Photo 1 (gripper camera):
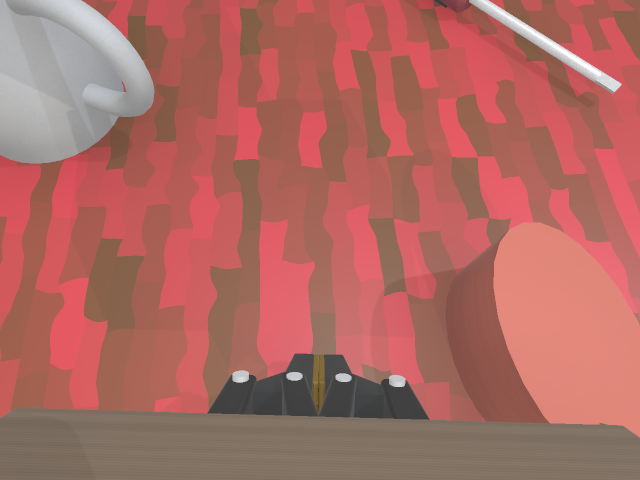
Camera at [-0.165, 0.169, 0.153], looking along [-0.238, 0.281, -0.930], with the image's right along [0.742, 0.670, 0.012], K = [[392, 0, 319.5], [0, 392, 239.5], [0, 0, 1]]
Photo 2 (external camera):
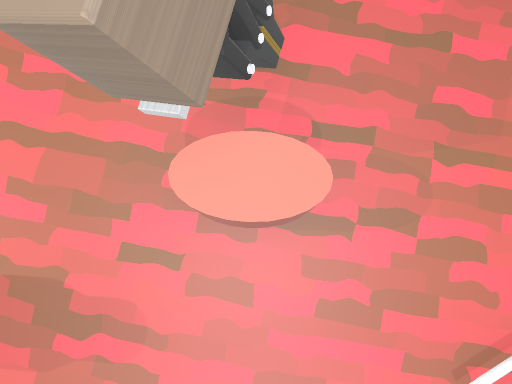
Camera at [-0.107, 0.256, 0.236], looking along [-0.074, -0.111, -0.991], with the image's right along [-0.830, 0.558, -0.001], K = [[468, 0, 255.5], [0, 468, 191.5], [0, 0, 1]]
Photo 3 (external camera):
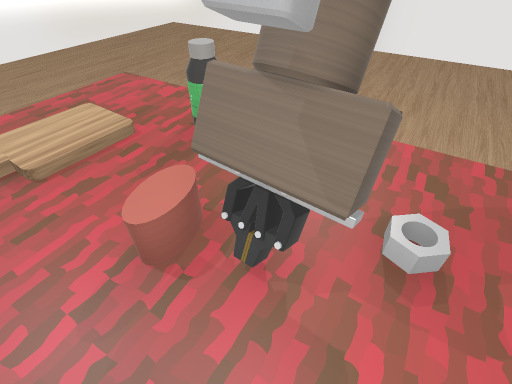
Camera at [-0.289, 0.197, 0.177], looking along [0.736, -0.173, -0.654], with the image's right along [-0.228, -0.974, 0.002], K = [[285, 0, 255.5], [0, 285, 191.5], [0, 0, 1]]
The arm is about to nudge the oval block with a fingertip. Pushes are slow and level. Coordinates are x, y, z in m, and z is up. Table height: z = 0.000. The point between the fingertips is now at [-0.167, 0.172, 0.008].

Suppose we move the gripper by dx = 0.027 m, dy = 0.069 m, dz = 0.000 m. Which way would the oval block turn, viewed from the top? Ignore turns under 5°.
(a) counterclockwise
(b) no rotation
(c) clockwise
c

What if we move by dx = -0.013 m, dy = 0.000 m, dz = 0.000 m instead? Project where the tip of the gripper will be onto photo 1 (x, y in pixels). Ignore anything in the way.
[290, 356]
